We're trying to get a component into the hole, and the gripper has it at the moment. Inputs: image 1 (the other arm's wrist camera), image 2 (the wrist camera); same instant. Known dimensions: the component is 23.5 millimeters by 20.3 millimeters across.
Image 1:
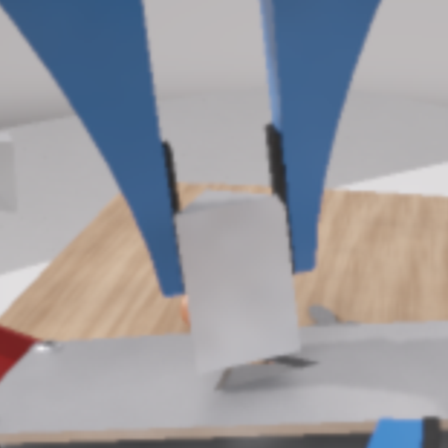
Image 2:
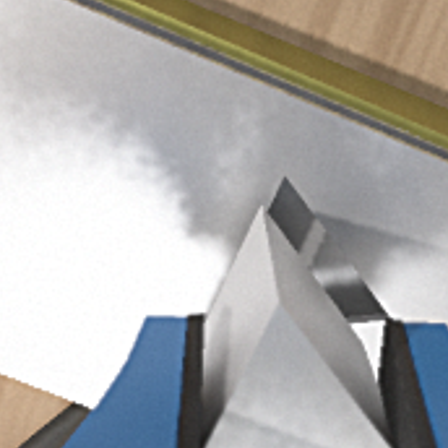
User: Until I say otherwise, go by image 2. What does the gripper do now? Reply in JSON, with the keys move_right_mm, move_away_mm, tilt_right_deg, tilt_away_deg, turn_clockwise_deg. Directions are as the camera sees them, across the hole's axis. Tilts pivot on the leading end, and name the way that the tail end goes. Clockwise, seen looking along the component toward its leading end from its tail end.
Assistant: {"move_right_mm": 3.6, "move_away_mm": -1.1, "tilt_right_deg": -1, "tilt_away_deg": 1, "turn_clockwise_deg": -1}
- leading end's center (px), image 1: [241, 352]
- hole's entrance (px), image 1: [257, 365]
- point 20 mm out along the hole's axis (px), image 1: [245, 282]
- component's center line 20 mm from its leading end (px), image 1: [229, 266]
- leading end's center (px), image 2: [270, 304]
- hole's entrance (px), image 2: [294, 280]
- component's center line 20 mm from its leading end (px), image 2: [280, 366]
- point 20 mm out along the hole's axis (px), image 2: [304, 341]
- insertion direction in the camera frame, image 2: [0.05, -0.39, 0.92]
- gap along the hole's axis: 4.6 mm
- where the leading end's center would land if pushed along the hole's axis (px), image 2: [269, 291]
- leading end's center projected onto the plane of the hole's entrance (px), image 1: [244, 371]
